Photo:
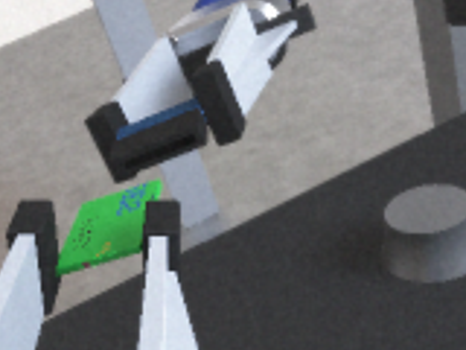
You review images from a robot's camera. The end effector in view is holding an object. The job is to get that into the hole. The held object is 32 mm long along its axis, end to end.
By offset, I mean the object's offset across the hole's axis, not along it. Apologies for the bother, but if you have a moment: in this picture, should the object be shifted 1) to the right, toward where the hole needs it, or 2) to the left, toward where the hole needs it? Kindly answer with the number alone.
1
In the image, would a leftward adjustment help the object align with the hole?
No
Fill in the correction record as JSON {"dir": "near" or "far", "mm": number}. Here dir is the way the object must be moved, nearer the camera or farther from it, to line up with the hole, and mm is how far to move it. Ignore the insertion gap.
{"dir": "near", "mm": 5.3}
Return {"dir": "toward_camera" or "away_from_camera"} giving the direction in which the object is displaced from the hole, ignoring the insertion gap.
{"dir": "away_from_camera"}
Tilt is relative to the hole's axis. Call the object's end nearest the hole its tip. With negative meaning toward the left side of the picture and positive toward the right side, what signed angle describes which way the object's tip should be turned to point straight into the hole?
-3°
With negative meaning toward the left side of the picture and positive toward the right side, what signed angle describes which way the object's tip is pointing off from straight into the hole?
+3°
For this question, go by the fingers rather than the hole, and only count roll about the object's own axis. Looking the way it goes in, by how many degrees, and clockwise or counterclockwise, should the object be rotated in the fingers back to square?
It should be rotated 23° clockwise back to square.
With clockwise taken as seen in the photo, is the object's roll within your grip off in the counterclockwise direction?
Yes
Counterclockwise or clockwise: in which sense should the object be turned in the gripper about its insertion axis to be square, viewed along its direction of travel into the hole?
Clockwise
